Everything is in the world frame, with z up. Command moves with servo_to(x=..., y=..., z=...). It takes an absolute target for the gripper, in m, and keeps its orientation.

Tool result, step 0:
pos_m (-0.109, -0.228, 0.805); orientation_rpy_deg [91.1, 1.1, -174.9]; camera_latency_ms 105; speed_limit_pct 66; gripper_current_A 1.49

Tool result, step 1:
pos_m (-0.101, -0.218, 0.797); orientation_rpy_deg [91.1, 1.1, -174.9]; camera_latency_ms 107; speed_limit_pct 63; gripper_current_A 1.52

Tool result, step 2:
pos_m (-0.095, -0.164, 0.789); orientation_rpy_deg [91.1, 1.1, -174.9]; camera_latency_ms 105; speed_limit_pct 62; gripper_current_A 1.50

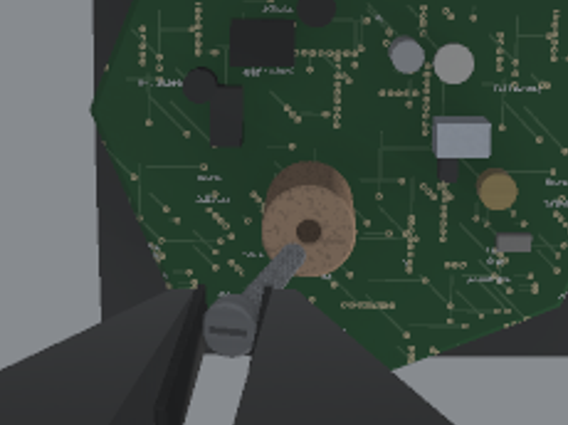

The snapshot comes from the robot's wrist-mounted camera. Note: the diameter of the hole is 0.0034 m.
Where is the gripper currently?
(-0.095, -0.164, 0.789)
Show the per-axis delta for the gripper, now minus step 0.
(0.014, 0.064, -0.016)
